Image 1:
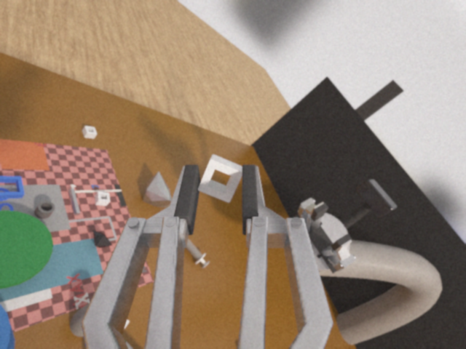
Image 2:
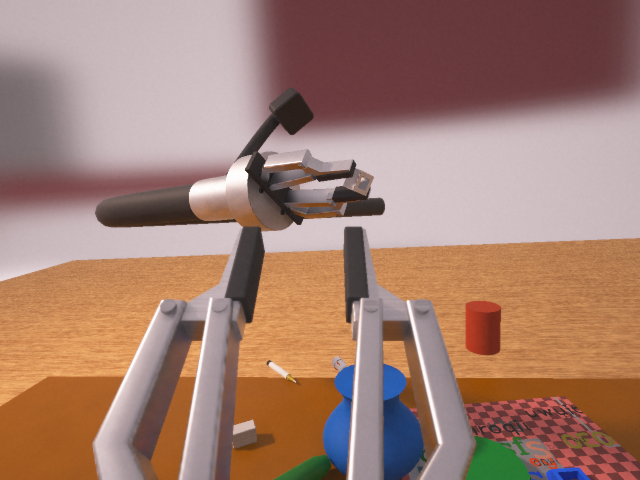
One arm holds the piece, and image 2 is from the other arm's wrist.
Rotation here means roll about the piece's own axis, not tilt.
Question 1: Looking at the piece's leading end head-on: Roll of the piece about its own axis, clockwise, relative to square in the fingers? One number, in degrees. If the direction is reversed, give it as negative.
-24
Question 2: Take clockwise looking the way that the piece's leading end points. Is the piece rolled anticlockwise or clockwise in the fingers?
clockwise
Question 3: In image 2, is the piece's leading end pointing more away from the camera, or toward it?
toward
